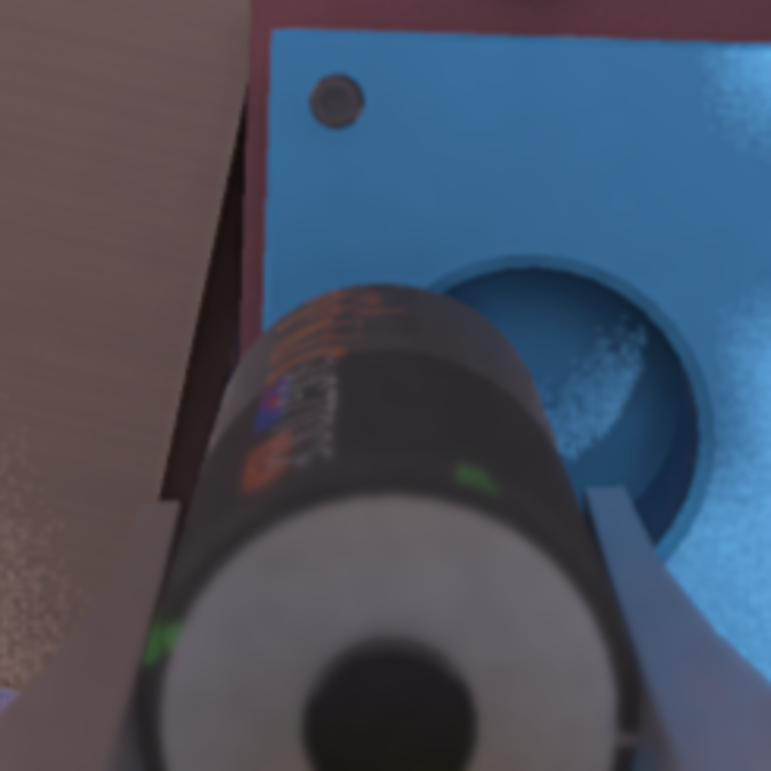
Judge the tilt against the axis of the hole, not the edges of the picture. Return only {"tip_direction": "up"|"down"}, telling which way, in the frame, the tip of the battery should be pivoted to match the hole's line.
{"tip_direction": "down"}
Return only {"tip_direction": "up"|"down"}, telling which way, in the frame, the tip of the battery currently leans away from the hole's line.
{"tip_direction": "up"}
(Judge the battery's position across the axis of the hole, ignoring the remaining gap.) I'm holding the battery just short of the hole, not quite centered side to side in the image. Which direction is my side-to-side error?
Leftward.
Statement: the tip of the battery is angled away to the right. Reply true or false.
false
